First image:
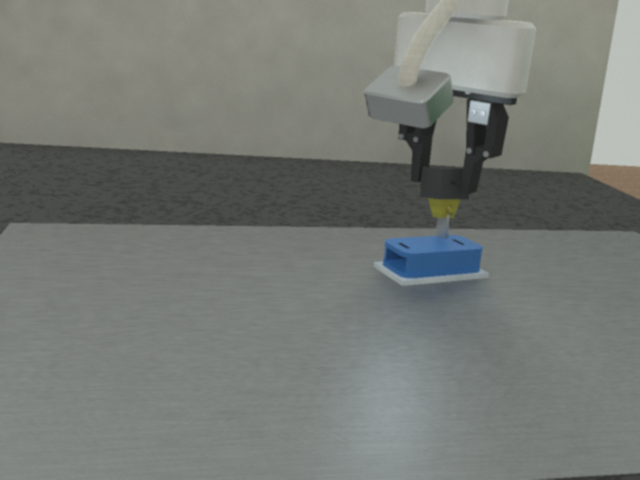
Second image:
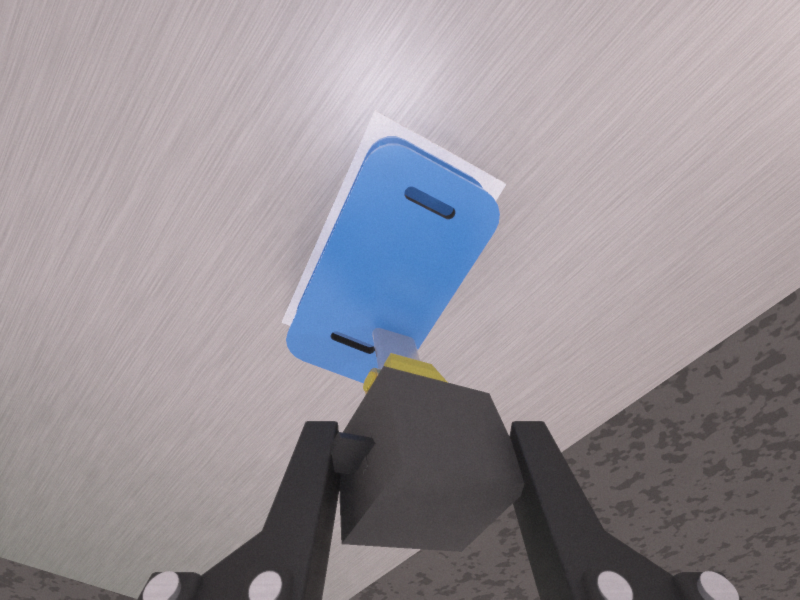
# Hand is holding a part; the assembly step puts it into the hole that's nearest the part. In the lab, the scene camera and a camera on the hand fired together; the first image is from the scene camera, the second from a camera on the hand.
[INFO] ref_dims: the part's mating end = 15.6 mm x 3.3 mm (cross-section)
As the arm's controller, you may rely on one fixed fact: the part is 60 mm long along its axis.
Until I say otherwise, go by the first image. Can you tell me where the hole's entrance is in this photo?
[458, 242]
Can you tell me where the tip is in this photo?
[442, 237]
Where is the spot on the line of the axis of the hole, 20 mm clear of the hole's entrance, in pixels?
[461, 219]
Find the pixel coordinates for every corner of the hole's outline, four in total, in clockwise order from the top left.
[451, 239], [454, 239], [465, 244], [461, 244]
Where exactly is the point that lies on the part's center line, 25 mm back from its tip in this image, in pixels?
[443, 208]
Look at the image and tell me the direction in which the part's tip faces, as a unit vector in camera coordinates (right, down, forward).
[-0.03, 0.99, 0.13]
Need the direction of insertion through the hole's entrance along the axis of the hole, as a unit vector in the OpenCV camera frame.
[-0.07, 0.96, 0.28]
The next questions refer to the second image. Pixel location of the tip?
[393, 336]
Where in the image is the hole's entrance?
[353, 342]
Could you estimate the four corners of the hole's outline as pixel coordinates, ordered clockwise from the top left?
[333, 329], [376, 347], [371, 355], [329, 338]
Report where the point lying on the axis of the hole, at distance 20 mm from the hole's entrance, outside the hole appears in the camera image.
[348, 381]
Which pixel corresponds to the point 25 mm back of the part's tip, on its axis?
[407, 392]
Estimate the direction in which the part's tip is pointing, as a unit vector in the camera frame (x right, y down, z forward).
[-0.16, -0.56, 0.81]
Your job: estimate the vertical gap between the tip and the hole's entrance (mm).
1.7
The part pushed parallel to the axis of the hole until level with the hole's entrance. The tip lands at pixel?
[393, 333]
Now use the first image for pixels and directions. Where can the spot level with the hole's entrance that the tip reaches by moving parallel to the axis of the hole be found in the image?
[442, 239]
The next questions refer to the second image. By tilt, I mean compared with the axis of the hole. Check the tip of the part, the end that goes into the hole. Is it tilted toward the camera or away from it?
Toward the camera
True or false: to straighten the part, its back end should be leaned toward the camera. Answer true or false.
true
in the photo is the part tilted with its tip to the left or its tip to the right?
left
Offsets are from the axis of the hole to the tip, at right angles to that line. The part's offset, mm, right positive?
13.5 mm
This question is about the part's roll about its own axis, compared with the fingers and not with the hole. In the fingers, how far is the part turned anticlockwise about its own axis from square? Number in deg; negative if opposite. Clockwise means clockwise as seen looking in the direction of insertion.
-27
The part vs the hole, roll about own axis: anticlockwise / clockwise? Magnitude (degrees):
1 degree anticlockwise
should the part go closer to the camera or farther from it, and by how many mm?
farther from the camera, 4.5 mm
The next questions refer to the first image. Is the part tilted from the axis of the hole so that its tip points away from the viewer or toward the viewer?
Toward
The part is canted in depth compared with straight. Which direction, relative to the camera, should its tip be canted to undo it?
Away from the camera
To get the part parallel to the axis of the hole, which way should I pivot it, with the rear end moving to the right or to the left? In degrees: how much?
4 degrees right
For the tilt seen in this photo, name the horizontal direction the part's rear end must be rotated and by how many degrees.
Right, 4°
